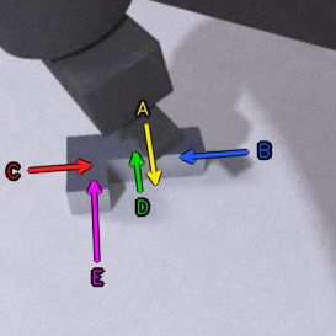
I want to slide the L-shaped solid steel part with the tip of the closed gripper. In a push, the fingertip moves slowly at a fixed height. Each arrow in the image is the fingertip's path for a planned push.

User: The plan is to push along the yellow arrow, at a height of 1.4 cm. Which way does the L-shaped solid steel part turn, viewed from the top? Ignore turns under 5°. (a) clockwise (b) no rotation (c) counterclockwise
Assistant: a
